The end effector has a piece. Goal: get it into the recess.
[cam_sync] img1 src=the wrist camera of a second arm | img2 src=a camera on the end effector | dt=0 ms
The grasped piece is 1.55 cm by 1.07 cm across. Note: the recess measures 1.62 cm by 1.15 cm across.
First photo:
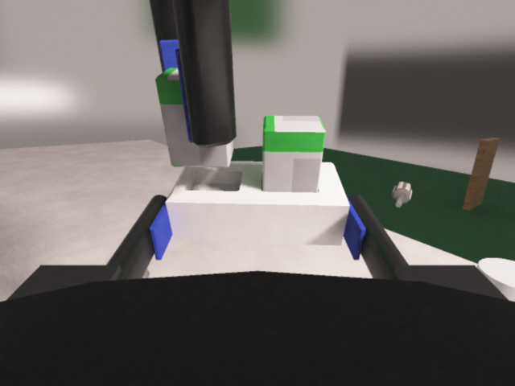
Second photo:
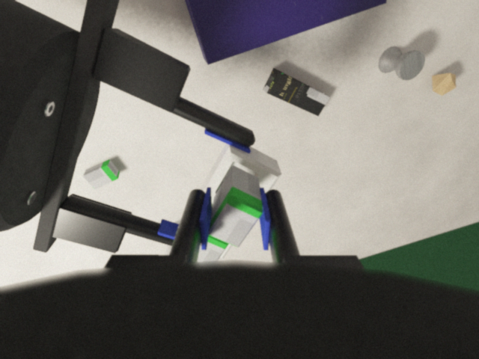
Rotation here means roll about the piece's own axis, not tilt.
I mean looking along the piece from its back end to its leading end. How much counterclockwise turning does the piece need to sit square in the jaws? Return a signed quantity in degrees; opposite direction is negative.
28
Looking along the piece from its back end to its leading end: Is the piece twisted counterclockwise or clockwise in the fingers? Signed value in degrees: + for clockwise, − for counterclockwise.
28
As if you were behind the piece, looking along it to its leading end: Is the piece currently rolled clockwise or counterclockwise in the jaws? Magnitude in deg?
clockwise, 28 degrees
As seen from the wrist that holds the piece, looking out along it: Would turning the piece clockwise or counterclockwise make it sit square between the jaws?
counterclockwise
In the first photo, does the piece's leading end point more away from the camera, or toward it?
away
